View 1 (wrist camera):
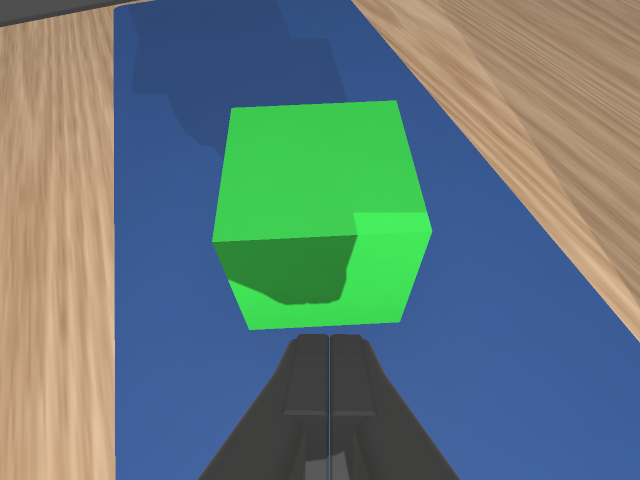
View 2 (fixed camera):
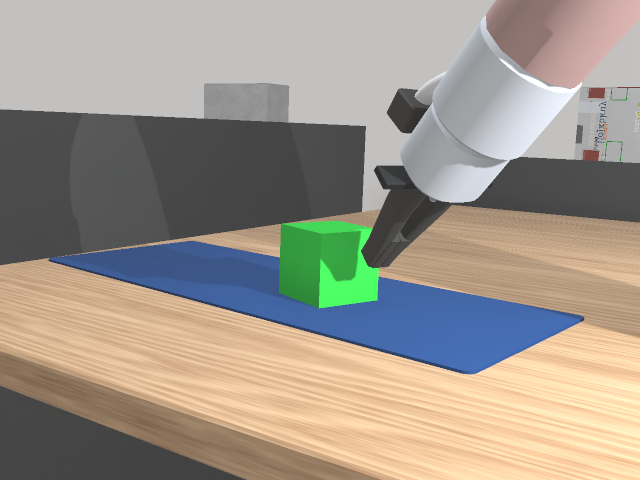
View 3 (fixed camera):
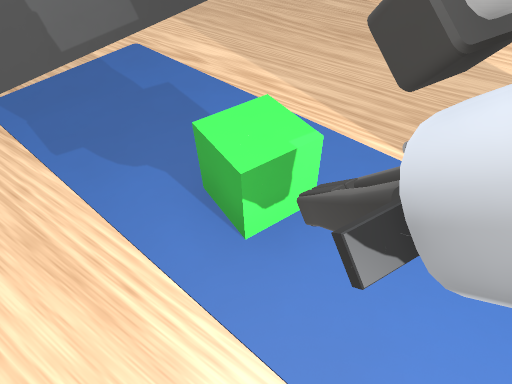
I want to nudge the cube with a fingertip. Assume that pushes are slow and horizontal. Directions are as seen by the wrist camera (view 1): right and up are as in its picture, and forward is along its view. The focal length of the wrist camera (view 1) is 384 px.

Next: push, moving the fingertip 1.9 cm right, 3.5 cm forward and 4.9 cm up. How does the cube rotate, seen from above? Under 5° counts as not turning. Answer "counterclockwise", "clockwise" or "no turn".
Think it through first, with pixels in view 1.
The push goes from (329, 369) to (378, 202).
In view 1, it goes mostly up.
The center of mass is at (319, 220). Projected to the push's height, it's at (318, 195).
The push's line passes right of the center of mass.
Pushing up, right of the center of mass, turns it counterclockwise.
Answer: counterclockwise

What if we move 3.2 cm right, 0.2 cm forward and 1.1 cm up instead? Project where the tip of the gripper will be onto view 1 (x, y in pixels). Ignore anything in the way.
(443, 327)

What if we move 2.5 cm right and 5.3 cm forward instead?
(385, 326)

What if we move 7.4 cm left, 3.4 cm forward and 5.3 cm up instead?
(123, 193)
